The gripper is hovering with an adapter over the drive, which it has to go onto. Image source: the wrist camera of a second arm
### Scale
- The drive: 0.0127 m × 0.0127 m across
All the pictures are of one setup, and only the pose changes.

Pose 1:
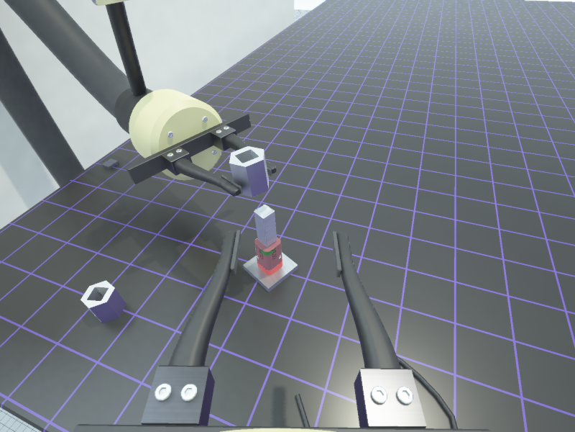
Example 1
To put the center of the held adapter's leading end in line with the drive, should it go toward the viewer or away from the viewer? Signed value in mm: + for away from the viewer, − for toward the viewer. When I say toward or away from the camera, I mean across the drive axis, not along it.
4
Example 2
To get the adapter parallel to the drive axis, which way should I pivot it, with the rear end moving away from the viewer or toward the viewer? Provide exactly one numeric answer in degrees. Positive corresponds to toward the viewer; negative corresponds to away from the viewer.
2
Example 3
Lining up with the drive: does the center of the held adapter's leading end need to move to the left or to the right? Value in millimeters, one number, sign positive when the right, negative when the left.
6
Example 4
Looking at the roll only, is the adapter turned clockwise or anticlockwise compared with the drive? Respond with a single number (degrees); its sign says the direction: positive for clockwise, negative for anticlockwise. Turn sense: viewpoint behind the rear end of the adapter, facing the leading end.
11

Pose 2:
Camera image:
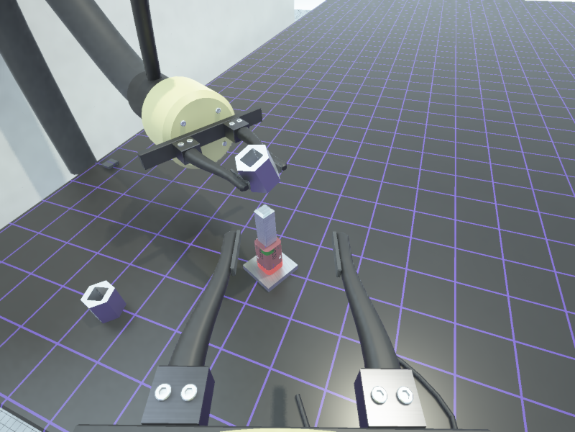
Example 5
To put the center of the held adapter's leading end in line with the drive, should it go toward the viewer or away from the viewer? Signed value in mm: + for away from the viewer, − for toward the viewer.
-2
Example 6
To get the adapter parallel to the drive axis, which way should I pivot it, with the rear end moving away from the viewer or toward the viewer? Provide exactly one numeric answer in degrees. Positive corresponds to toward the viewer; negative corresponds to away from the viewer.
-12
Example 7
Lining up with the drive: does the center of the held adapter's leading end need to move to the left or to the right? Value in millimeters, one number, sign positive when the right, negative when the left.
-3
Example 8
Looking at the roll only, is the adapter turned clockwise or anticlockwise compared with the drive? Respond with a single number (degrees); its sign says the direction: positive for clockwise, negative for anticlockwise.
3

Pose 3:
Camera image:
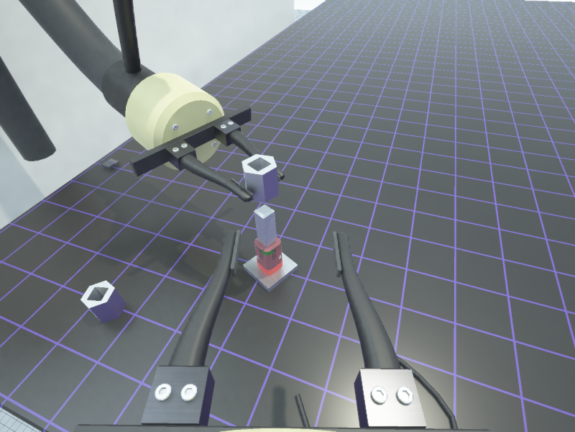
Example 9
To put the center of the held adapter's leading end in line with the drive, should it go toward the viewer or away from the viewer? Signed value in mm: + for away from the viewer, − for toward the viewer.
0
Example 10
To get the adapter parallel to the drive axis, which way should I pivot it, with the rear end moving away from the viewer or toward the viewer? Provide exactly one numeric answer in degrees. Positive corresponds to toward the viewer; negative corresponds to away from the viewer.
0
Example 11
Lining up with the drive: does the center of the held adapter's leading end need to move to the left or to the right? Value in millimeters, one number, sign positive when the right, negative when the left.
0
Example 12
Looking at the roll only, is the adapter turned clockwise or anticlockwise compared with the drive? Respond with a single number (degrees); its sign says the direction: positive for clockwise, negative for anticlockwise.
0

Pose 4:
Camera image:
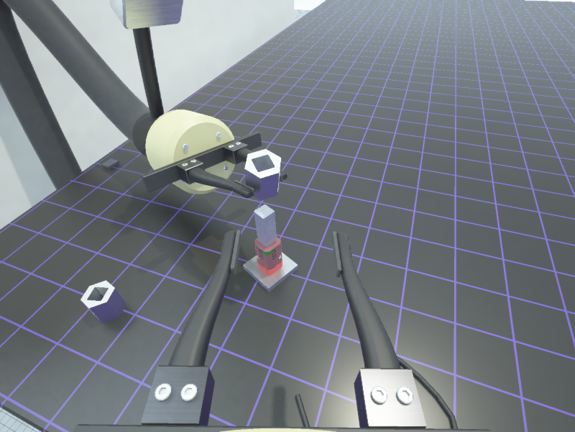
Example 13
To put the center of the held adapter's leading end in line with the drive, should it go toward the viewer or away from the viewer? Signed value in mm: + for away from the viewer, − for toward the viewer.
2
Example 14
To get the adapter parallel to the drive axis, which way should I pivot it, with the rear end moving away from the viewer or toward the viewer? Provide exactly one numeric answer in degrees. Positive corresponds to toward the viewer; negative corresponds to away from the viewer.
-14
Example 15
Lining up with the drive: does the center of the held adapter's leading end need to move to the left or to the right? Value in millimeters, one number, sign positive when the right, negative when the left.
-1
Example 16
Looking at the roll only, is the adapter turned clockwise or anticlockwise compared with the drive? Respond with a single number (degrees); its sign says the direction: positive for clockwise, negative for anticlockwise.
19

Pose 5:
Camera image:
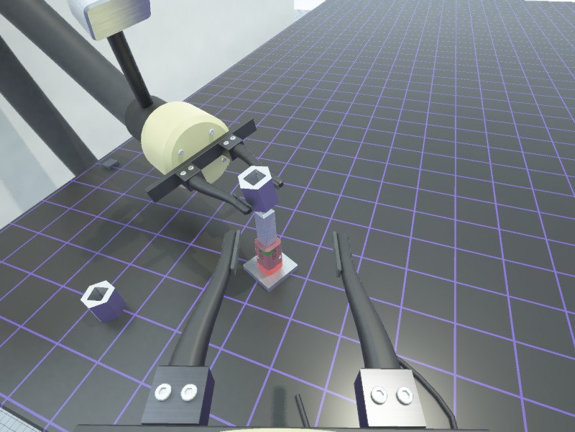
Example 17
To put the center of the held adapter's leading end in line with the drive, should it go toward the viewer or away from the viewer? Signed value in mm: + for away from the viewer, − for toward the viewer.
0
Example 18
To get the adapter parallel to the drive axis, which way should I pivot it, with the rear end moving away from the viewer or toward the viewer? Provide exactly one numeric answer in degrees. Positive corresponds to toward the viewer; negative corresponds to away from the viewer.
-5
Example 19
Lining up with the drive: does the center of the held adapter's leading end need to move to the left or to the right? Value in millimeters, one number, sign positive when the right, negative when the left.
0
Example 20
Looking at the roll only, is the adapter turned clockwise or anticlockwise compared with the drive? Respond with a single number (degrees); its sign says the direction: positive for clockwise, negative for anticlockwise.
0

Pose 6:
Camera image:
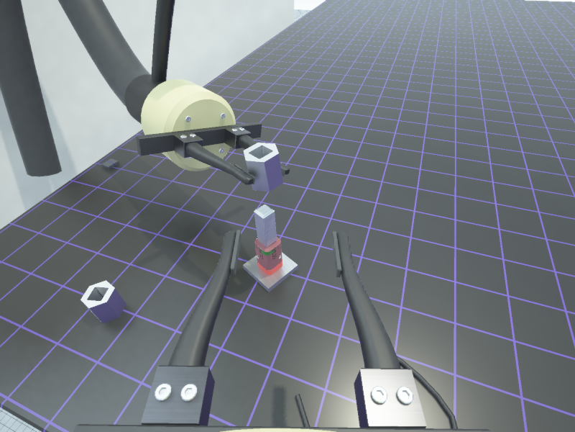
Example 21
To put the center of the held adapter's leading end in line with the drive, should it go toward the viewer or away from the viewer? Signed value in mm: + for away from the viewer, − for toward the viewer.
-1
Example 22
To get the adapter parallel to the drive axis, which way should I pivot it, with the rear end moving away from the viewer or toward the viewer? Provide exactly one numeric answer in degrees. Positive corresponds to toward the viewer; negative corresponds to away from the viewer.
1
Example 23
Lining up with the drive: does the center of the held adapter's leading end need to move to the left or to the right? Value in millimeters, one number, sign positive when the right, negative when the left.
-4
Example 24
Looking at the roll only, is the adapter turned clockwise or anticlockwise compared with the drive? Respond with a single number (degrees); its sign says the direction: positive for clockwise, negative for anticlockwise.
1

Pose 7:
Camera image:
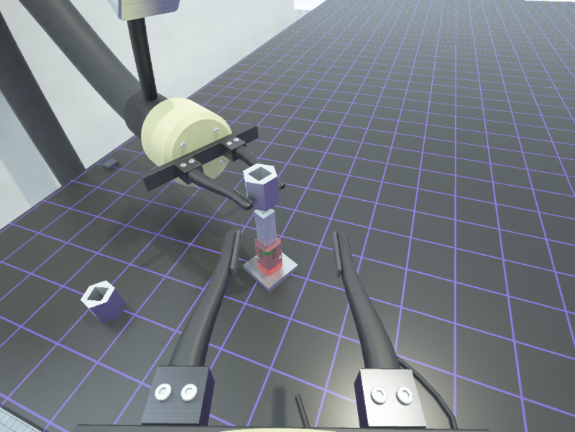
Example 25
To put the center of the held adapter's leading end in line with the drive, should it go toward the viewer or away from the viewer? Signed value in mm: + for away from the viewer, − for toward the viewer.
0
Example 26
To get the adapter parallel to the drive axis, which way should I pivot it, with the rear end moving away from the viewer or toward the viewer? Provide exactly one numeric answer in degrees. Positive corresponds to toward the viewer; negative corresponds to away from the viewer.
0
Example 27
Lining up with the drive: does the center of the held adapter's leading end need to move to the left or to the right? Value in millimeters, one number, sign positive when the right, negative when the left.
0
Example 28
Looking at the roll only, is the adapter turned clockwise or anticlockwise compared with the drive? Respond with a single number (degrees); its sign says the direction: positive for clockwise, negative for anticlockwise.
0

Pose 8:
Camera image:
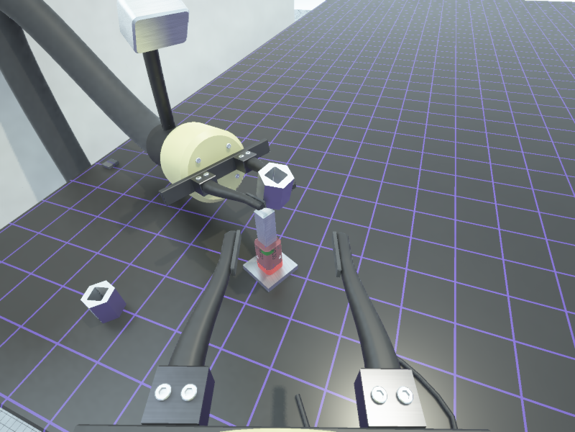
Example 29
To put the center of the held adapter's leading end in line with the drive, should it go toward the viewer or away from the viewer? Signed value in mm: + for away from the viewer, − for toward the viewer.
-2
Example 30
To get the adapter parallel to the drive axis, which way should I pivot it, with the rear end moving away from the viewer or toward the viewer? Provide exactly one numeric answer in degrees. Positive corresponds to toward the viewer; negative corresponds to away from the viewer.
-11
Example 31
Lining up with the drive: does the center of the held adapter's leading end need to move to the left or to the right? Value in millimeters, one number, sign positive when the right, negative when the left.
-8
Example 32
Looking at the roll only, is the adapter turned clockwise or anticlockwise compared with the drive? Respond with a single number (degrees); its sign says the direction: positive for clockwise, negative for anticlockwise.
-11
